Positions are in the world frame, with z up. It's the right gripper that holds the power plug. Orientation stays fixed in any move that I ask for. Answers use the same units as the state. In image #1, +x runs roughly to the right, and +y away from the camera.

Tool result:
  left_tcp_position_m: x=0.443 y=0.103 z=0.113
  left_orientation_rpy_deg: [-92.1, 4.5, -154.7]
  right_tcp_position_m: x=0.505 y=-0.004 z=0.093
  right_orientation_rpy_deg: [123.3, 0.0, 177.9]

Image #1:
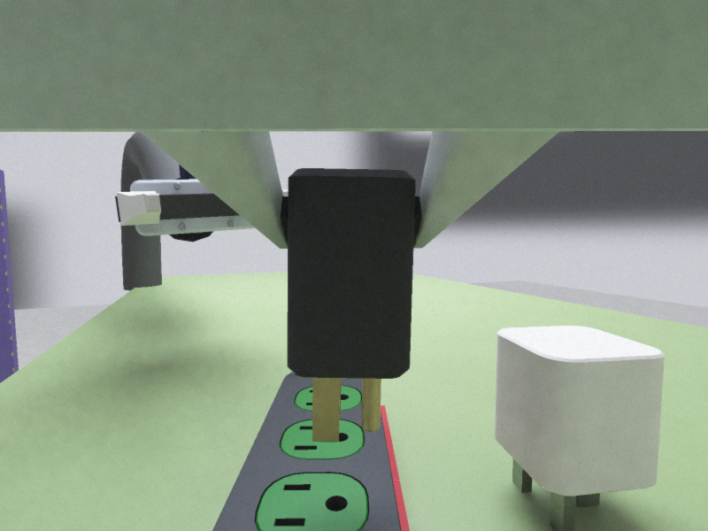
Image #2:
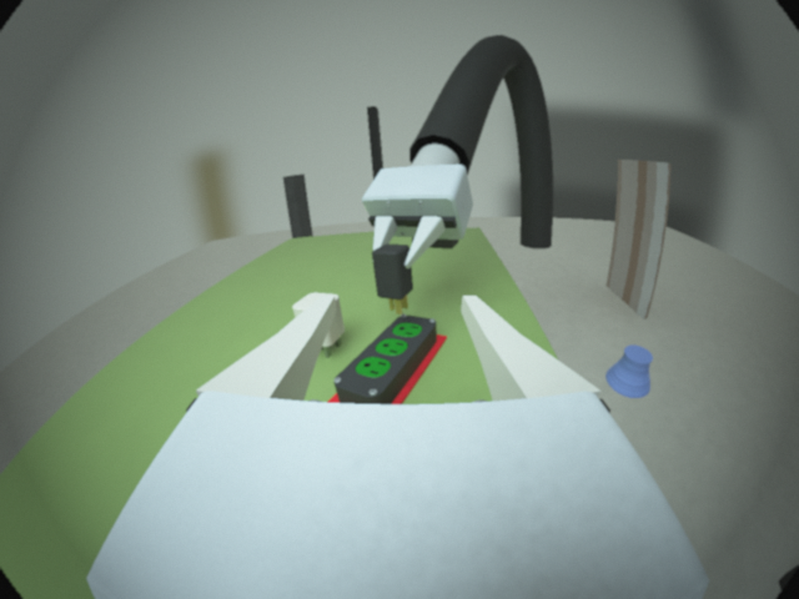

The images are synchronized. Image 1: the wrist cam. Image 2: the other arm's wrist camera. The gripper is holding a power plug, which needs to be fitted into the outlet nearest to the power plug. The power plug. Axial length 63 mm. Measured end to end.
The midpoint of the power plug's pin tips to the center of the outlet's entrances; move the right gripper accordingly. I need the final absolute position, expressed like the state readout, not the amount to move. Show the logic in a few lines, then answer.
Now at x=0.505 y=-0.004 z=0.093
Move by x=-0.009 y=0.000 z=-0.020
x: 0.505 - 0.009 = 0.496
y: -0.004 + 0.000 = -0.004
z: 0.093 - 0.020 = 0.073
Final answer: x=0.496 y=-0.004 z=0.073
